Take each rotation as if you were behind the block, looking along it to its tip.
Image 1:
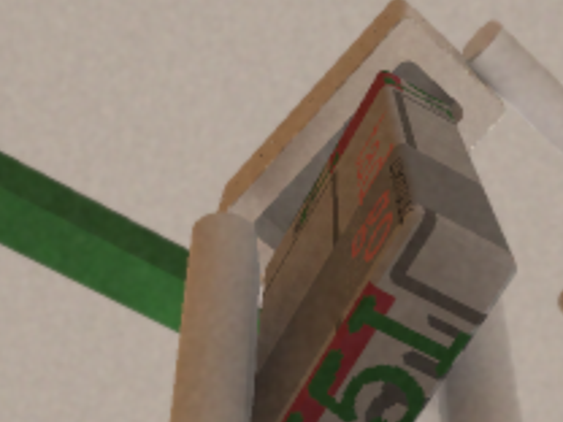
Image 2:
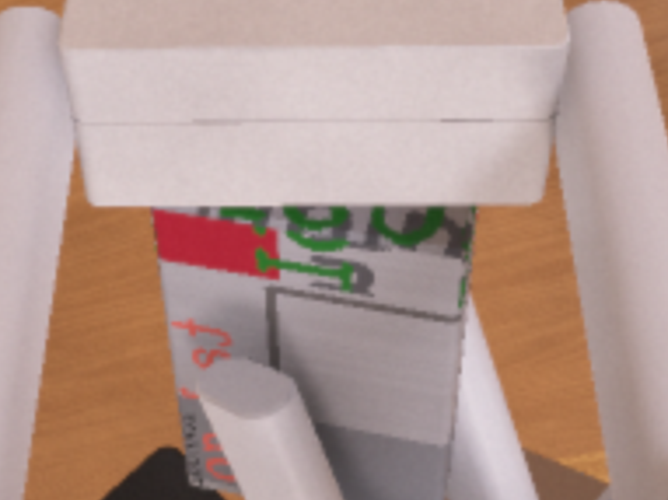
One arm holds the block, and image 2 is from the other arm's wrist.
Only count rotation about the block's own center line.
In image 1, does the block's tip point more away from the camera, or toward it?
away
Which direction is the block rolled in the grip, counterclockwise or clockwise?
clockwise
